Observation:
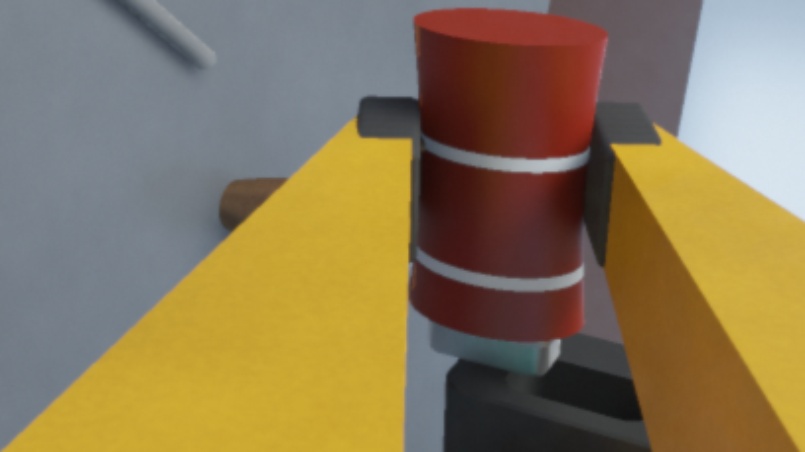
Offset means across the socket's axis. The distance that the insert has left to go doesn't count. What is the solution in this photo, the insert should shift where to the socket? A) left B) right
B
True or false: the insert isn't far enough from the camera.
False
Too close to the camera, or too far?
Too far.
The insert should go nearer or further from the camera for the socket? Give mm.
Nearer, 4 mm.
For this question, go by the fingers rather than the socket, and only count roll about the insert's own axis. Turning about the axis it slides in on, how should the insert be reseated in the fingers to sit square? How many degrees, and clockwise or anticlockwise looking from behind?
24.9 degrees anticlockwise
